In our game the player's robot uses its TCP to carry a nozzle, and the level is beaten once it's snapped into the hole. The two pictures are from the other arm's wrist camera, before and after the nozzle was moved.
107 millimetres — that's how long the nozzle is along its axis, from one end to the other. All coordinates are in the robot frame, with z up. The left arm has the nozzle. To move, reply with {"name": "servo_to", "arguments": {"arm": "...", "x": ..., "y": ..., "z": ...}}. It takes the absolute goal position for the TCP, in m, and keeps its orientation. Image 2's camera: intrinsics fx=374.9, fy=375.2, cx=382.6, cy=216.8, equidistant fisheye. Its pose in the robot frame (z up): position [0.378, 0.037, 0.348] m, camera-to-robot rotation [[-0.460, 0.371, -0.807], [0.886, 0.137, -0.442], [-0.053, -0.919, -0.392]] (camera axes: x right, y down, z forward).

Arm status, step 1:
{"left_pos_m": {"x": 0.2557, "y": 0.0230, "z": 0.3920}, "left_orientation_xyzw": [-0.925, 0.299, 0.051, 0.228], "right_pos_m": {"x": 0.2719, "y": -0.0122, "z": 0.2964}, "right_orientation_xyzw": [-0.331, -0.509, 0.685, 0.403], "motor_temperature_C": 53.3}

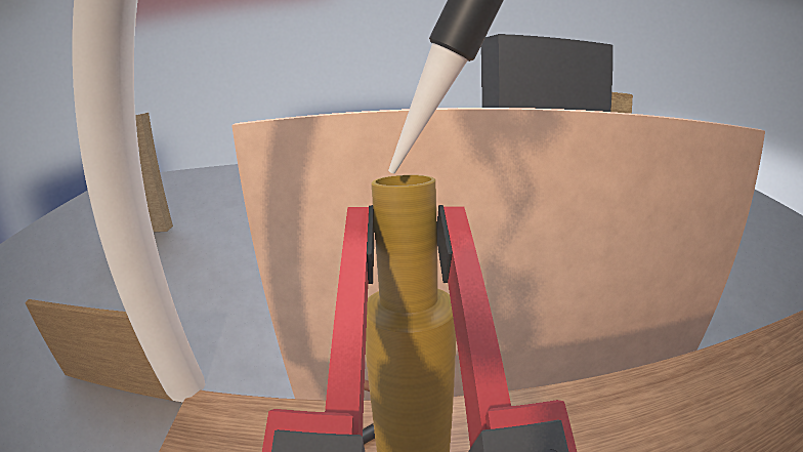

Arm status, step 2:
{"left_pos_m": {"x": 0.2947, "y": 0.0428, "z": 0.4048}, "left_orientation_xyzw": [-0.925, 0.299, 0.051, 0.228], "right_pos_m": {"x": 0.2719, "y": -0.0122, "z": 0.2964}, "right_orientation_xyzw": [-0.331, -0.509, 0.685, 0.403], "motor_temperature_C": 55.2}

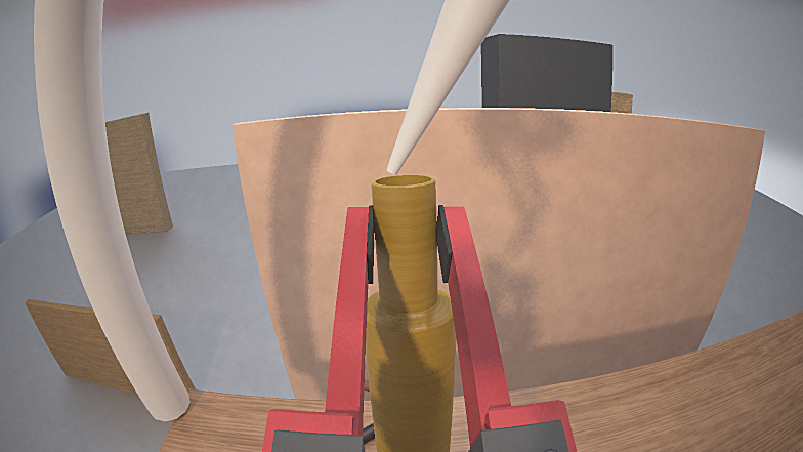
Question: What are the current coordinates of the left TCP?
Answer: {"x": 0.2947, "y": 0.0428, "z": 0.4048}
